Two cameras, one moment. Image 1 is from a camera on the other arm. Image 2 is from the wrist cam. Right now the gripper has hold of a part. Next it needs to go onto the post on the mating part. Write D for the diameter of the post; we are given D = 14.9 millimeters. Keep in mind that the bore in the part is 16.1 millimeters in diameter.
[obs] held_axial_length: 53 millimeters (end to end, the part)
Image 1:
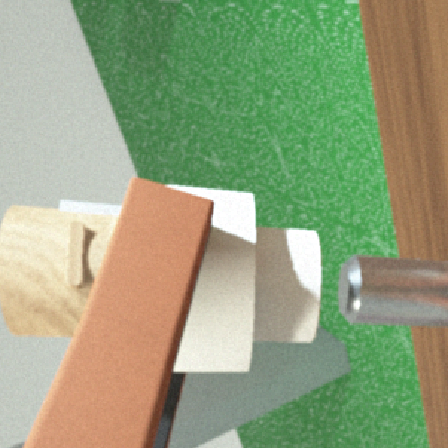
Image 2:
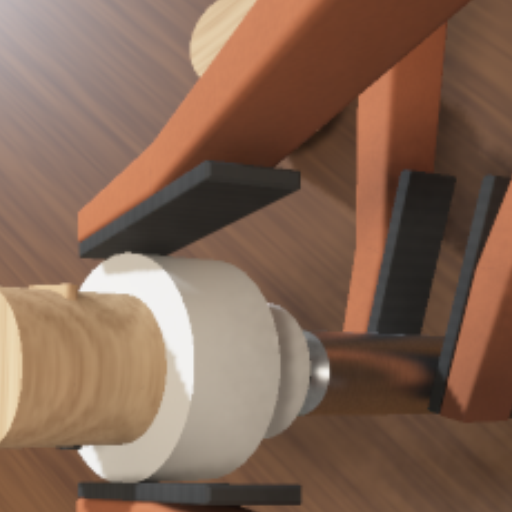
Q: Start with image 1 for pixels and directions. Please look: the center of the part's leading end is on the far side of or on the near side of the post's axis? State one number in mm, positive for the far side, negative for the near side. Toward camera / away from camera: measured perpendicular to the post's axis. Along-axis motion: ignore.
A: -0.3

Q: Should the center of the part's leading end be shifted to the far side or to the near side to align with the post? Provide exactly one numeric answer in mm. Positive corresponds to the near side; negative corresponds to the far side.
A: -0.3

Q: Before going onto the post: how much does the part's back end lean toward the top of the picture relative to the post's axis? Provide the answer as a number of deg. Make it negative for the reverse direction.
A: 0
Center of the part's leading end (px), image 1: [312, 287]
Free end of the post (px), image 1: [343, 288]
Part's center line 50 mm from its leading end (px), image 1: [34, 272]
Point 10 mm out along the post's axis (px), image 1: [295, 286]
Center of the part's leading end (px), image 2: [260, 371]
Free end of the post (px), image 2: [288, 373]
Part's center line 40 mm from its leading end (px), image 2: [58, 368]
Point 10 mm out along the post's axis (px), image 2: [243, 372]
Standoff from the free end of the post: 6.5 mm
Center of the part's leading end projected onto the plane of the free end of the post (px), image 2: [288, 371]
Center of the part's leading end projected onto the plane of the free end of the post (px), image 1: [343, 289]

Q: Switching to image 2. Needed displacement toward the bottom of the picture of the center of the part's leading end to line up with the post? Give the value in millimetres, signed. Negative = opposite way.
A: 0.2
